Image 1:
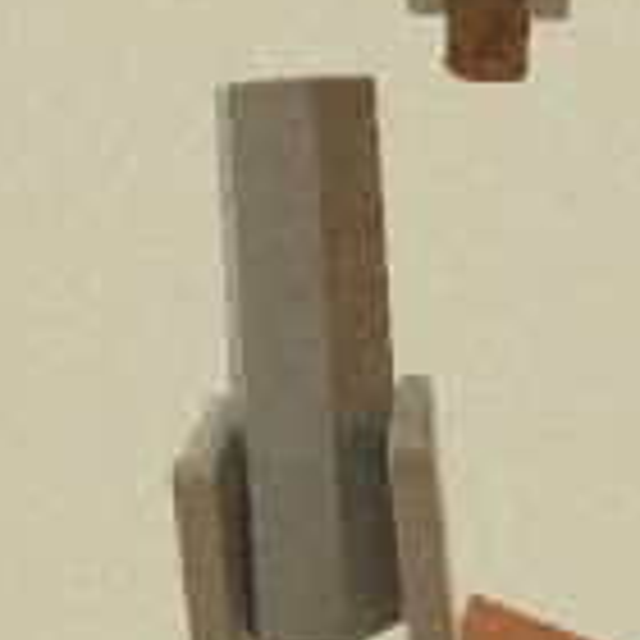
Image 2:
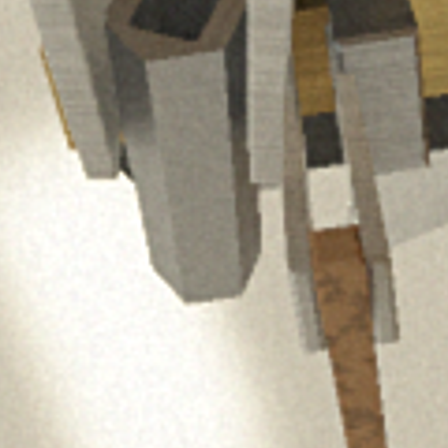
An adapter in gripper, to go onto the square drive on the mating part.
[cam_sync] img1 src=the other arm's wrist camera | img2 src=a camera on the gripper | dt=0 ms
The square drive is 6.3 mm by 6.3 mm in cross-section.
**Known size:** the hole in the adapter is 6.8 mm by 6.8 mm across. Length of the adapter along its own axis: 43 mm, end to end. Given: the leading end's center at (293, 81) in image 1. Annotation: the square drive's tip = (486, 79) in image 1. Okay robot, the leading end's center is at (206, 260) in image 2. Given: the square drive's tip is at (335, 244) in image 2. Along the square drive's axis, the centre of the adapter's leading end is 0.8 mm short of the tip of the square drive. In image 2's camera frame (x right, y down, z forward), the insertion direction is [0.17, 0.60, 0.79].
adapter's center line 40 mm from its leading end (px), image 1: (323, 587)
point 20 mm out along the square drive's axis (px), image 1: (474, 332)
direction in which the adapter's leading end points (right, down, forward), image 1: [-0.07, -0.99, 0.07]
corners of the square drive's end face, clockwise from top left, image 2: (311, 230), (354, 223), (360, 260), (316, 266)
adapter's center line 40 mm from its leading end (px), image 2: (178, 28)
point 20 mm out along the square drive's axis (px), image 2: (319, 140)
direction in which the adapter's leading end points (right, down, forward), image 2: [0.05, 0.58, 0.81]
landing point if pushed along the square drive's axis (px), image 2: (207, 264)
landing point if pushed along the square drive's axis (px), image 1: (294, 71)
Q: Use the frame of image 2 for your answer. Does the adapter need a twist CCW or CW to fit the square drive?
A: It needs a 24° twist CCW.
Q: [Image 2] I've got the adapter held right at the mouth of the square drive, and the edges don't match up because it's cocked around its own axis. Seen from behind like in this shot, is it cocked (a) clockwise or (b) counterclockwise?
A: a
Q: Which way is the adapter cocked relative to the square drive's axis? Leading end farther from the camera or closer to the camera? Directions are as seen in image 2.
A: farther
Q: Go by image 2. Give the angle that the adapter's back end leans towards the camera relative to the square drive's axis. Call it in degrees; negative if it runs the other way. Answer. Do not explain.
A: 3
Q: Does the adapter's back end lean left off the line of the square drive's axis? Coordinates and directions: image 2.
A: no
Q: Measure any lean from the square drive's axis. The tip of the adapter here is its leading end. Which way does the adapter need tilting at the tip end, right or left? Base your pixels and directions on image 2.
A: Right
